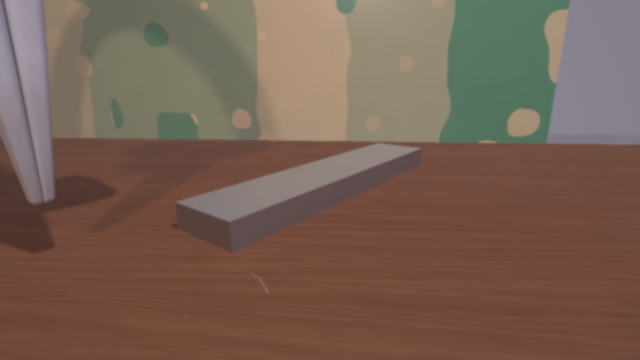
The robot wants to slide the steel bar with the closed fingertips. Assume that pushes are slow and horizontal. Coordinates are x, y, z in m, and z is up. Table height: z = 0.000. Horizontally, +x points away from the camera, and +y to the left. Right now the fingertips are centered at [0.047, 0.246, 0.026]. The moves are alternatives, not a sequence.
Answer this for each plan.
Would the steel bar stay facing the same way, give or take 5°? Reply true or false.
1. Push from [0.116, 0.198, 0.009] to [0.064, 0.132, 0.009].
false
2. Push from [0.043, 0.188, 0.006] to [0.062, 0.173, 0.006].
true
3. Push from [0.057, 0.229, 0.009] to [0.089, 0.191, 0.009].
true
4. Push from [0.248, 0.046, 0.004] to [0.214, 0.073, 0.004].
true
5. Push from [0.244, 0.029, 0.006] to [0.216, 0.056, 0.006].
true
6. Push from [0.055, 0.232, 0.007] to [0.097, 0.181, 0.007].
true
